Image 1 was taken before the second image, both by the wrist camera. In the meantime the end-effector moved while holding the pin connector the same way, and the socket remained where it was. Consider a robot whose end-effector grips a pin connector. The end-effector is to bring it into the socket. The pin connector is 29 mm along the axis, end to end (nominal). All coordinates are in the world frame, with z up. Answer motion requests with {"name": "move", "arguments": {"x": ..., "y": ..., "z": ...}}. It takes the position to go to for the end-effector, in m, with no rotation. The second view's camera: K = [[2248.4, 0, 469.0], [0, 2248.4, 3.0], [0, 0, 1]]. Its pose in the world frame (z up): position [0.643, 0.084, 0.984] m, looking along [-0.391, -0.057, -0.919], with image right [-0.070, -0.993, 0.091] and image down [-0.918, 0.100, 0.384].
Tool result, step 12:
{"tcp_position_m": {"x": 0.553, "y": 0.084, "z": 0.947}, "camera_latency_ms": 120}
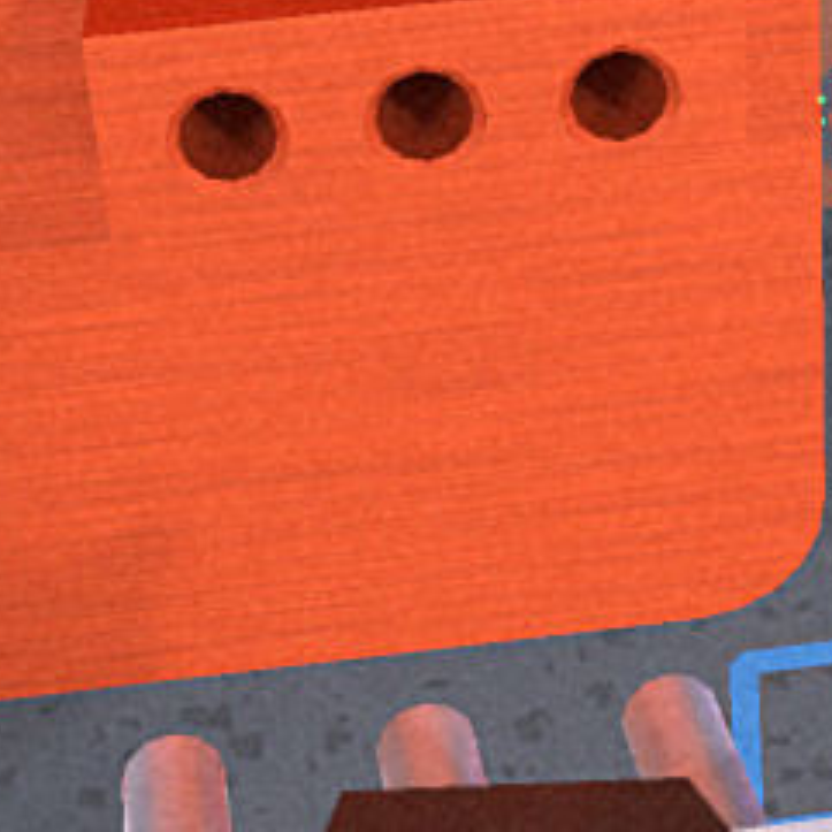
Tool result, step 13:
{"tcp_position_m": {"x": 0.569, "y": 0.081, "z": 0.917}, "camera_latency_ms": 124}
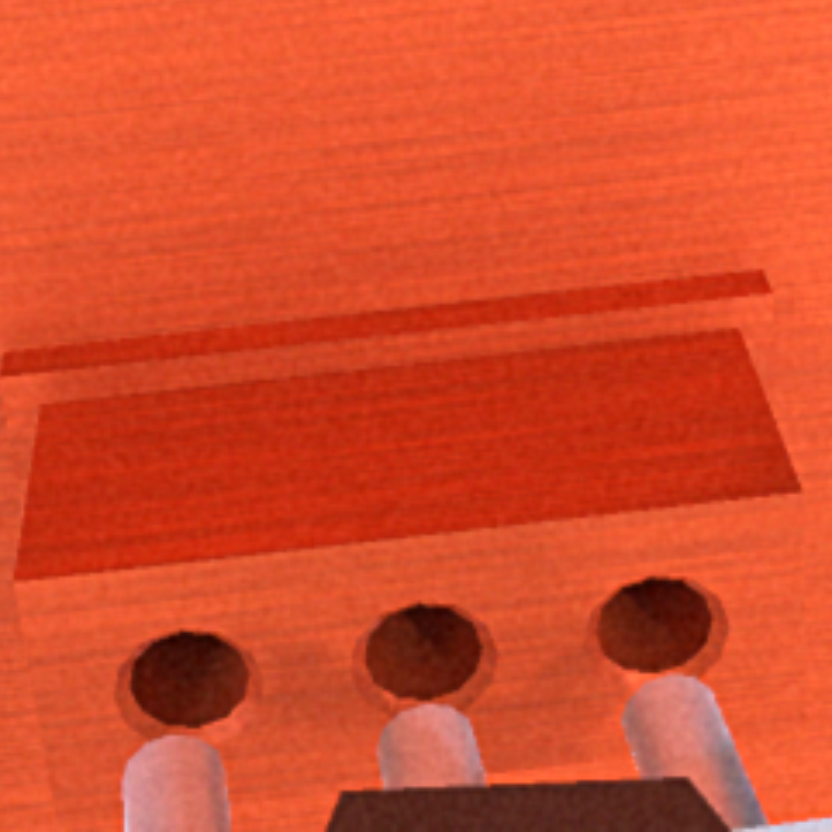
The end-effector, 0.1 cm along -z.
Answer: {"name": "move", "arguments": {"x": 0.569, "y": 0.081, "z": 0.916}}
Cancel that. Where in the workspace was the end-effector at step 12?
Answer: {"x": 0.553, "y": 0.084, "z": 0.947}
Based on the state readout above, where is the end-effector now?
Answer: {"x": 0.569, "y": 0.081, "z": 0.917}
